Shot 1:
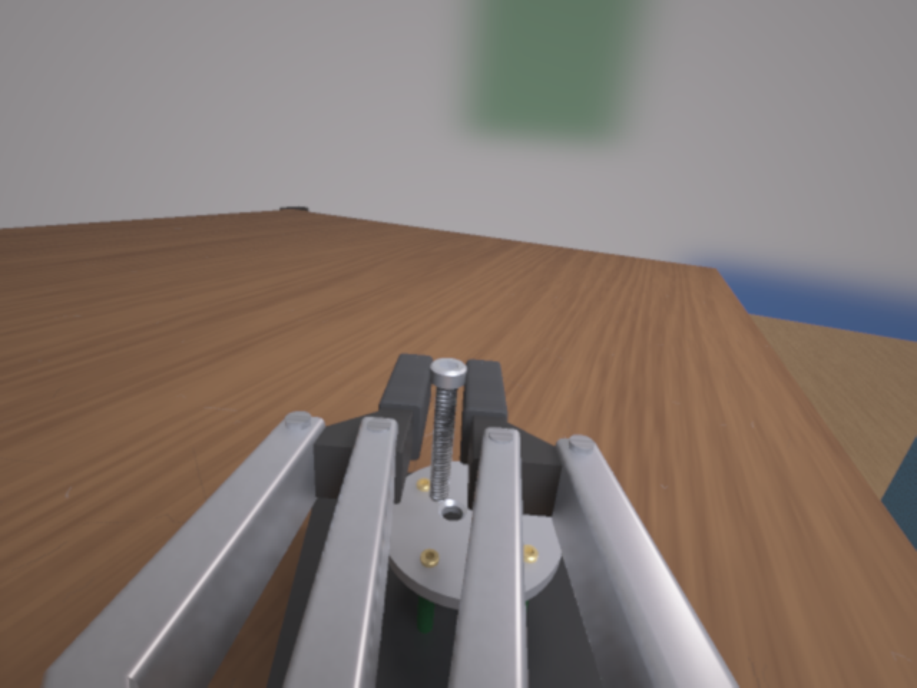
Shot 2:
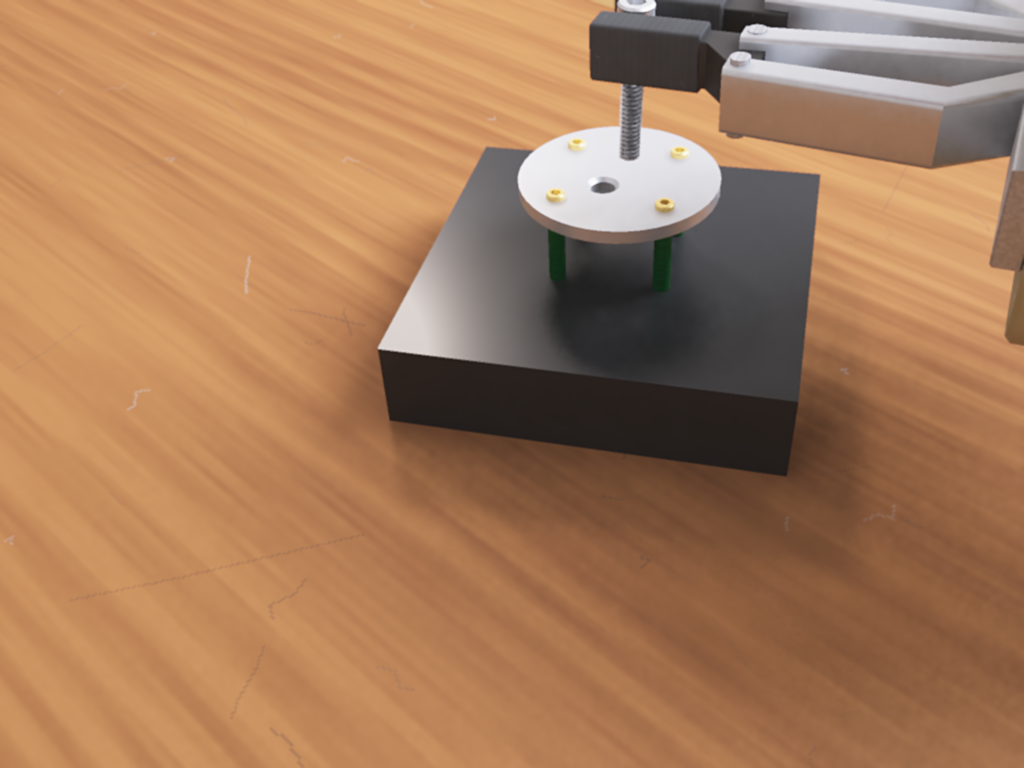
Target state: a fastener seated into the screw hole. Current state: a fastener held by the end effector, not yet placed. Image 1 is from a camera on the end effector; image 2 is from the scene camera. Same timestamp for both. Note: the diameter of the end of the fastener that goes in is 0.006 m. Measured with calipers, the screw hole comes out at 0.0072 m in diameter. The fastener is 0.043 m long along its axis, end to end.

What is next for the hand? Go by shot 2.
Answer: Shift the fastener 7.1 mm to the left and 7.4 mm away from the viewer. Then push it straight in.
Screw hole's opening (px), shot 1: x=452, y=510
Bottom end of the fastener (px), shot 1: x=438, y=496
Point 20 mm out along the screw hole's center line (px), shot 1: x=457, y=459
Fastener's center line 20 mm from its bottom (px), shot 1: x=443, y=439
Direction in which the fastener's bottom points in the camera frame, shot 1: [-0.08, 0.91, 0.40]
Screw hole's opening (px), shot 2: x=602, y=185
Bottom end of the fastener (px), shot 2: x=629, y=156
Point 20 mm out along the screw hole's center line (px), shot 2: x=603, y=121
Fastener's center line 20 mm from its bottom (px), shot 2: x=632, y=88
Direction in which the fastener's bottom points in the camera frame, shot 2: [0.03, 0.75, 0.66]
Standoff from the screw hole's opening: 13.4 mm
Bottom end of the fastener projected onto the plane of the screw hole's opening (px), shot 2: x=628, y=198
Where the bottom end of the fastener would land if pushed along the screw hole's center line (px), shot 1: x=436, y=530

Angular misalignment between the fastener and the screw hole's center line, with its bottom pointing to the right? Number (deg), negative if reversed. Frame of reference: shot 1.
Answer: 0
